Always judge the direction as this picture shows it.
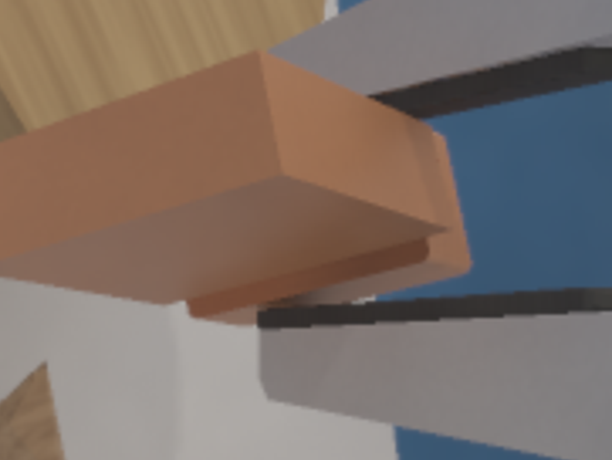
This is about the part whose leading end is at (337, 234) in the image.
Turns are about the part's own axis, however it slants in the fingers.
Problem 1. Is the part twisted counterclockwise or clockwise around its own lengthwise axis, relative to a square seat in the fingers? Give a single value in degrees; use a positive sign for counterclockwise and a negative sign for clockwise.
12
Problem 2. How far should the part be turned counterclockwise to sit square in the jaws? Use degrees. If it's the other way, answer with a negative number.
-12
